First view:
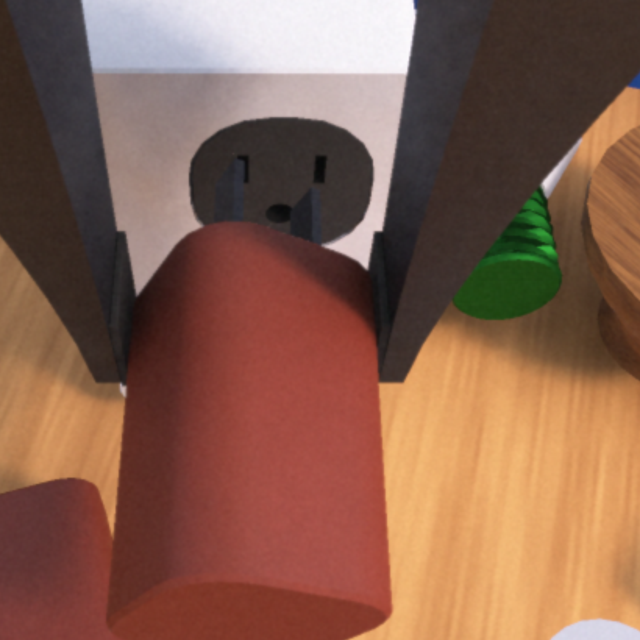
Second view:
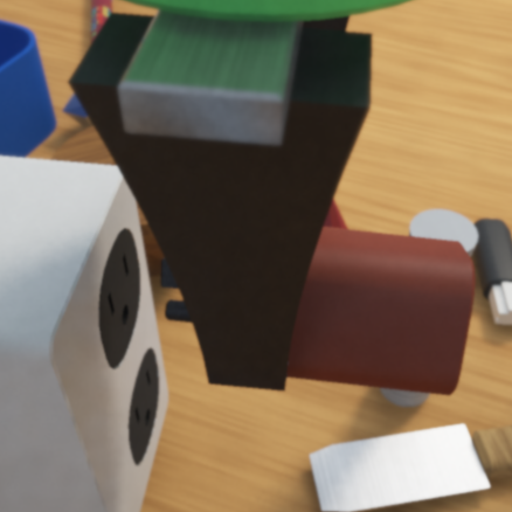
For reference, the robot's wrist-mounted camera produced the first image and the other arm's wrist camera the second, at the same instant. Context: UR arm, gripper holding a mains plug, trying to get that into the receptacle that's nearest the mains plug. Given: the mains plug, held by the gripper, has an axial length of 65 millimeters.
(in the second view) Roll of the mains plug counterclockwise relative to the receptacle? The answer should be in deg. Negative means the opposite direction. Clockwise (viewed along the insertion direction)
-27.9
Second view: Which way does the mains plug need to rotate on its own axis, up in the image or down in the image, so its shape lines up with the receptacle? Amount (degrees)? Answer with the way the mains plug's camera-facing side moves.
down, 27.9°
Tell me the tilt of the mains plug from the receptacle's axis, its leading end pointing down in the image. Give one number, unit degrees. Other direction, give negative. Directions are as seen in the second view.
-1.2
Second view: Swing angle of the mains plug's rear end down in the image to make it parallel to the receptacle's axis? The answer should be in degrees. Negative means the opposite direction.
-1.2
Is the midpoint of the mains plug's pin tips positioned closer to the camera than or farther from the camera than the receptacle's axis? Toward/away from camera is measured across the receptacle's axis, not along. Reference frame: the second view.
closer
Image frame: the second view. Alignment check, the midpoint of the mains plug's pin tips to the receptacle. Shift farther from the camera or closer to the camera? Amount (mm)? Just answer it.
farther, 12 mm
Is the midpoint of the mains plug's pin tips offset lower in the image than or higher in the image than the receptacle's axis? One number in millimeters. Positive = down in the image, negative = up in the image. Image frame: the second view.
-4
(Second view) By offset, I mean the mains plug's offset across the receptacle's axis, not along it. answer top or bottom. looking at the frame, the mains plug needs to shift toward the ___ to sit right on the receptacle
bottom
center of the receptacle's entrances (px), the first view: (280, 190)
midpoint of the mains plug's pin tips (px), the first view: (251, 205)
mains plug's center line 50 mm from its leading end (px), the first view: (247, 511)
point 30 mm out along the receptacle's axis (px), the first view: (283, 338)
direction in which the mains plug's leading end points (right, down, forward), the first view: [0.01, -0.87, 0.49]
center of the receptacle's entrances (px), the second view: (121, 298)
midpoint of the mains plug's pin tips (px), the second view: (167, 285)
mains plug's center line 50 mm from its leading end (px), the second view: (390, 309)
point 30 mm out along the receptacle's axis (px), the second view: (245, 310)
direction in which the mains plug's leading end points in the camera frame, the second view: [-0.99, -0.11, 0.02]
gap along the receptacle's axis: 14 mm
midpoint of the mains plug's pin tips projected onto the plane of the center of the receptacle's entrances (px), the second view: (108, 279)
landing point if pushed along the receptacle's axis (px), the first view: (251, 140)
